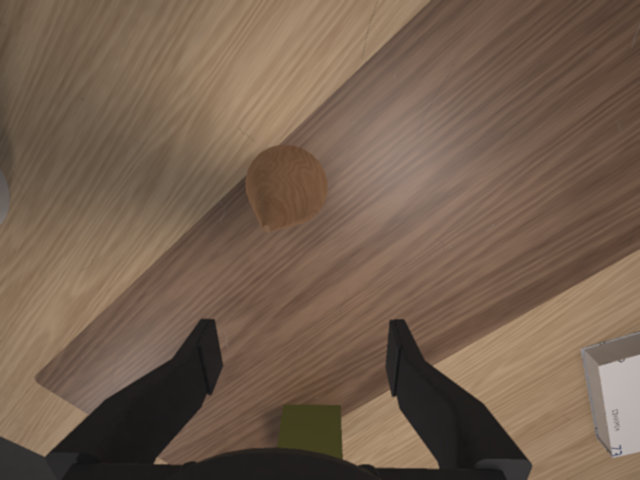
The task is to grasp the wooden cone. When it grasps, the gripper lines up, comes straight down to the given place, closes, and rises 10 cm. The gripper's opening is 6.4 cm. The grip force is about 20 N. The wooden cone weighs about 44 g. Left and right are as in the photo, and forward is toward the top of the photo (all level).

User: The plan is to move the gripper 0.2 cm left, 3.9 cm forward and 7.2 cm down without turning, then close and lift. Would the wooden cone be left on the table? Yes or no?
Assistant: No

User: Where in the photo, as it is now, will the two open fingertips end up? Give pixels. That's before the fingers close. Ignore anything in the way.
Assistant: (248, 194) and (366, 193)
